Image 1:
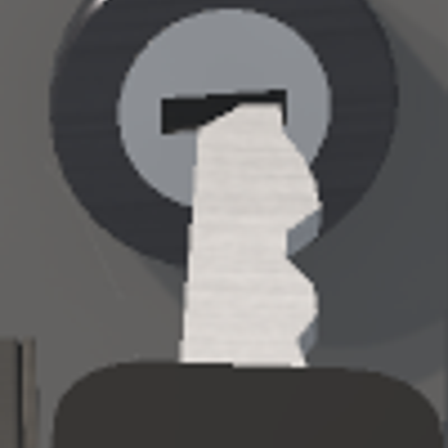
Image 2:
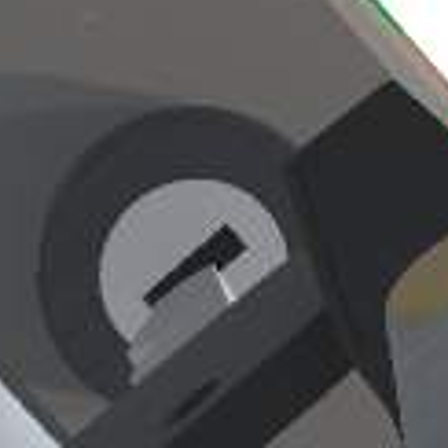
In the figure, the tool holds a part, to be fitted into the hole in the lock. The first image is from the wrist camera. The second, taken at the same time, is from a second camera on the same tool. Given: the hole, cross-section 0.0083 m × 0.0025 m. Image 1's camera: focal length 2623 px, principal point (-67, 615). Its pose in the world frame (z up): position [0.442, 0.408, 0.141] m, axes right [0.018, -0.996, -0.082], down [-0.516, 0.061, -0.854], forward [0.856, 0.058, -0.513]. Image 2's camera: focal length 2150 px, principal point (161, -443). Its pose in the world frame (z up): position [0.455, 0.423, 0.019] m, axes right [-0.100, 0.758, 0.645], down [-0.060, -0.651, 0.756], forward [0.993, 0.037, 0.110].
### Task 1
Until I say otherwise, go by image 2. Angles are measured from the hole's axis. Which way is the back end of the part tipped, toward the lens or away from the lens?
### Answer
Toward the lens
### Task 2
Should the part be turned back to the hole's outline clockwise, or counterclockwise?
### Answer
counterclockwise
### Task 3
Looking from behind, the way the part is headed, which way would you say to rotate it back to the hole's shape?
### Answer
Counterclockwise.
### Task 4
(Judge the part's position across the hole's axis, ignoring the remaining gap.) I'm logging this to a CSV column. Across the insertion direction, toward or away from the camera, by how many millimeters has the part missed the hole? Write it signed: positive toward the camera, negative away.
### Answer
-1.1
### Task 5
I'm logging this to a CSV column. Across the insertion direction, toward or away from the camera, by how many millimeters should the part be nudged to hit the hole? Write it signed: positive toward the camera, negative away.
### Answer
1.1
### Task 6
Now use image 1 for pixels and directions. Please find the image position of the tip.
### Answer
(261, 119)
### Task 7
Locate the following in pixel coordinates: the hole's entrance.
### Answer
(224, 111)
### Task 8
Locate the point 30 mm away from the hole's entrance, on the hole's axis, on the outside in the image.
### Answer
(265, 297)
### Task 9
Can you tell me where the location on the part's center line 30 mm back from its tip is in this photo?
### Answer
(247, 417)
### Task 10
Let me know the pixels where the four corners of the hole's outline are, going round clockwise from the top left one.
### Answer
(160, 98), (286, 89), (287, 125), (162, 134)
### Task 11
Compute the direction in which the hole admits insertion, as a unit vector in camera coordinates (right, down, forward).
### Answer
[0.02, -0.52, 0.86]
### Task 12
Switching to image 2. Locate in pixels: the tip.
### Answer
(175, 306)
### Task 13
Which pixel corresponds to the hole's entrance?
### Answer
(194, 272)
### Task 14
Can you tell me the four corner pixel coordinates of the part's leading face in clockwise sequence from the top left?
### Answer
(153, 305), (179, 283), (198, 308), (172, 330)
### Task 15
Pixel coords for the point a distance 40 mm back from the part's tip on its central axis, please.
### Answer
(204, 412)
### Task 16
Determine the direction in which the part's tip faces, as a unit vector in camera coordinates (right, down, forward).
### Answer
[-0.03, 0.20, 0.98]
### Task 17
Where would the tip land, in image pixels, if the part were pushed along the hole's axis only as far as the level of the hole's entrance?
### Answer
(172, 294)
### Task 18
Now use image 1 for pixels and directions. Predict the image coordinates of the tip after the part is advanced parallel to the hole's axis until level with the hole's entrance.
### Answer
(258, 107)
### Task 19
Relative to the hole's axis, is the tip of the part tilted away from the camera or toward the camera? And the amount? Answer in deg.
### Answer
Toward, 12°
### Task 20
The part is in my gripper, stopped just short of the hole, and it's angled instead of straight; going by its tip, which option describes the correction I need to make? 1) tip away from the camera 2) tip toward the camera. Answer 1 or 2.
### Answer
1
